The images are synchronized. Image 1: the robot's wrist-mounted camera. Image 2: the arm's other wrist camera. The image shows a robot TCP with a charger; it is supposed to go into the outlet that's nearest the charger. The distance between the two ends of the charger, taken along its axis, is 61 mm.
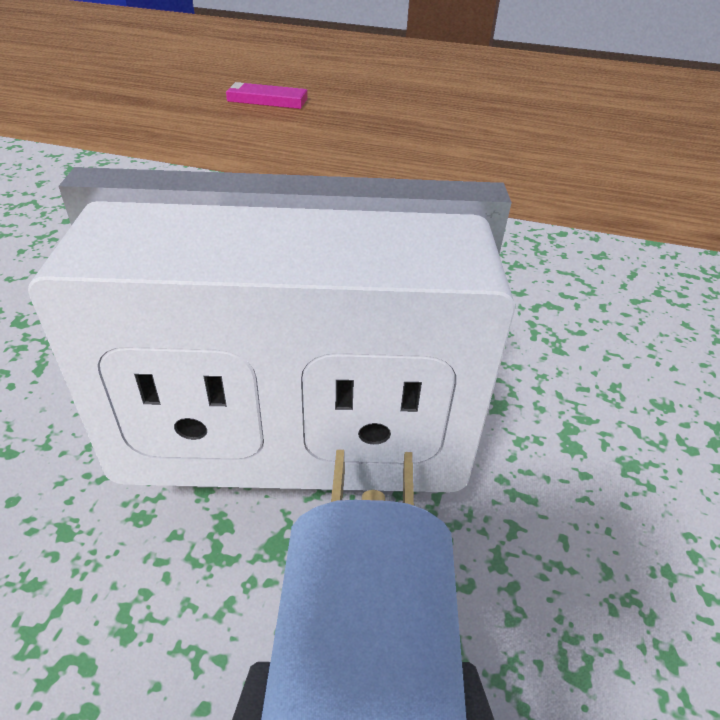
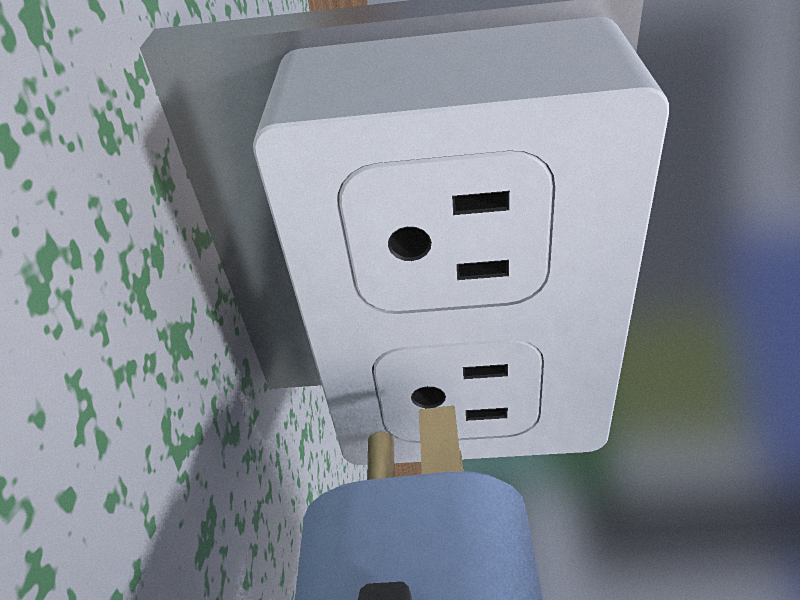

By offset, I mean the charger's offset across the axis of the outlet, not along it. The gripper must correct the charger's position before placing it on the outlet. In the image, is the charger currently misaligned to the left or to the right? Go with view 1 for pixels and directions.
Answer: To the left

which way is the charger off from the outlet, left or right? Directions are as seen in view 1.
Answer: left

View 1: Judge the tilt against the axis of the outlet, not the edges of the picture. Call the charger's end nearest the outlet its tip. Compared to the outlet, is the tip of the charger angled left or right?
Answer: Right.

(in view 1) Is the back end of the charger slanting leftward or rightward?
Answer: It slants leftward.

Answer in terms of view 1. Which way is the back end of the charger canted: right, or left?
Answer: It's canted left.

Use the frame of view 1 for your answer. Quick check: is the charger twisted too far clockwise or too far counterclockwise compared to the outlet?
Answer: counterclockwise

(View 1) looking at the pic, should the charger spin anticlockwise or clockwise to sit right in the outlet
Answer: clockwise

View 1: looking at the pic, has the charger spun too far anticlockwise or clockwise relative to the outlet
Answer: anticlockwise

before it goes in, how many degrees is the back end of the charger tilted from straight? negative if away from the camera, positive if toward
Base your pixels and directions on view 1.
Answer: +2°

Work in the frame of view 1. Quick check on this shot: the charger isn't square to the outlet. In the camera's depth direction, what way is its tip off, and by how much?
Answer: Away from the camera, 2°

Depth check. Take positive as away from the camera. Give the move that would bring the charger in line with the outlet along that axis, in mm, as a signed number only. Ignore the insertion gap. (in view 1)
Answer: -8.9

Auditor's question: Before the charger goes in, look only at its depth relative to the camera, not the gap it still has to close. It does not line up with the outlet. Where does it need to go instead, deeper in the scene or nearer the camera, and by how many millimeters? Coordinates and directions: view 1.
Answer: Nearer the camera, 8.9 mm

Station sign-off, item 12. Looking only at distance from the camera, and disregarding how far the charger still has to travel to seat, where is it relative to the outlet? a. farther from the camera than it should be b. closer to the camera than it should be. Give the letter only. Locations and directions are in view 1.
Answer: a
